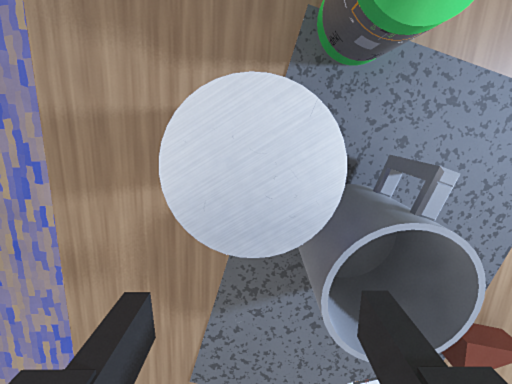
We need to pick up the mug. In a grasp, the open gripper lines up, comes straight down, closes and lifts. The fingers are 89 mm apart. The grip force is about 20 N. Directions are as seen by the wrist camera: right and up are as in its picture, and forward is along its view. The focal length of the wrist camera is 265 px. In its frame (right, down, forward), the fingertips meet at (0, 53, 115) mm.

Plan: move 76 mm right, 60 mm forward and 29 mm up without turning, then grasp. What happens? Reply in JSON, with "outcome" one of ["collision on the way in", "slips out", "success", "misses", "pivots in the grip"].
{"outcome": "success"}

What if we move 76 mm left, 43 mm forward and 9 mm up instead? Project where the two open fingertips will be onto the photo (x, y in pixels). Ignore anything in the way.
(54, 265) and (204, 264)

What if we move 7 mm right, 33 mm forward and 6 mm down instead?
(189, 298) and (348, 297)
